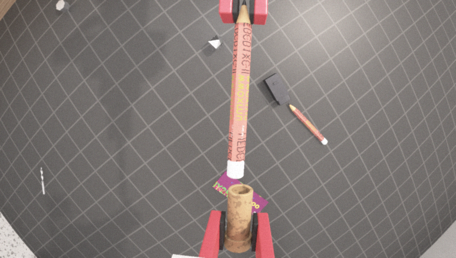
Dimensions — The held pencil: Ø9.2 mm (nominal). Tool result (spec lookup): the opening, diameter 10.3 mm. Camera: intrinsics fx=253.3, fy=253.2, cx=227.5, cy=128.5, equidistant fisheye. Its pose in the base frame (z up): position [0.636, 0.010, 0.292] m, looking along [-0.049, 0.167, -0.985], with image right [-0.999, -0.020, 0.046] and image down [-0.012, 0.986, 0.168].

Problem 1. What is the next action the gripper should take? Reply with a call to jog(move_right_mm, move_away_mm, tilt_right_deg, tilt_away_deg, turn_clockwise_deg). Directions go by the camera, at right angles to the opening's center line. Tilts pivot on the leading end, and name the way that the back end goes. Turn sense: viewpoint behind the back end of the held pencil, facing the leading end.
jog(3.5, -1.5, -1, -6, 0)
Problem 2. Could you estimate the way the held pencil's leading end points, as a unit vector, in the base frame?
[0.03, 1.00, 0.01]
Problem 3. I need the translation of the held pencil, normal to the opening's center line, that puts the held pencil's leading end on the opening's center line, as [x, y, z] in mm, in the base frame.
[-3.4, 0.2, 1.8]
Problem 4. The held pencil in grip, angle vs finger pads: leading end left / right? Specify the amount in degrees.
0°
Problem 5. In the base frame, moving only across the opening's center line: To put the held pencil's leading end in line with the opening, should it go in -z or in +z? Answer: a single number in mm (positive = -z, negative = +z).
-1.8
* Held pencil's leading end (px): (234, 176)
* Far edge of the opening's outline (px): (240, 185)
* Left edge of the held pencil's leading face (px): (228, 176)
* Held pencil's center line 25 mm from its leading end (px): (237, 133)
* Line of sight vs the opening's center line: 62°
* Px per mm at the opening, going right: 1.8
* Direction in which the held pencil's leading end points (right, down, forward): [-0.05, 0.99, 0.15]
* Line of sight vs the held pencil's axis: 71°
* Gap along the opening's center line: 7.2 mm
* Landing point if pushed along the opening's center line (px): (234, 187)
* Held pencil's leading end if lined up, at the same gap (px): (241, 178)
